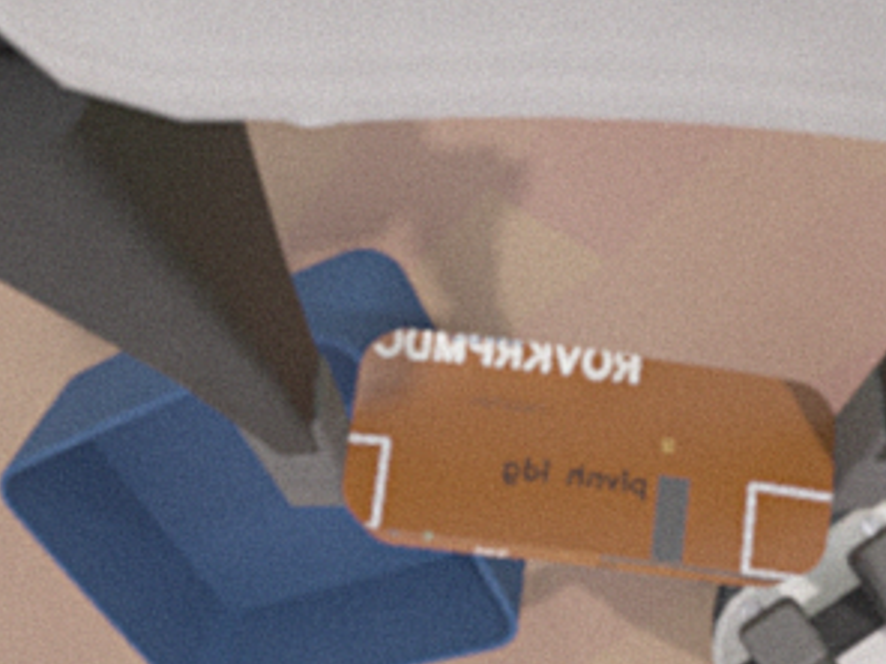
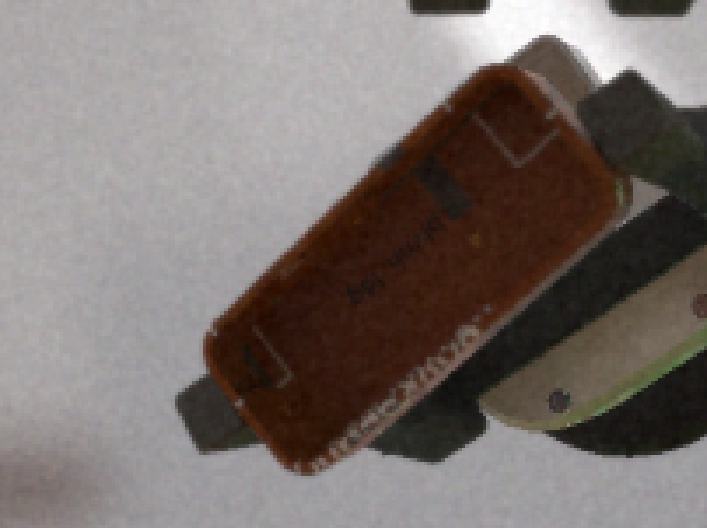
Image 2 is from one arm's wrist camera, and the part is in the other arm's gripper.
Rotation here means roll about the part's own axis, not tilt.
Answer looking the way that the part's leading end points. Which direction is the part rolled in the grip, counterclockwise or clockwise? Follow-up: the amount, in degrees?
7° clockwise

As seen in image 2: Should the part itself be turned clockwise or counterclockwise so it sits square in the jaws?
Clockwise

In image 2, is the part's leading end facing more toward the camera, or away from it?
Toward
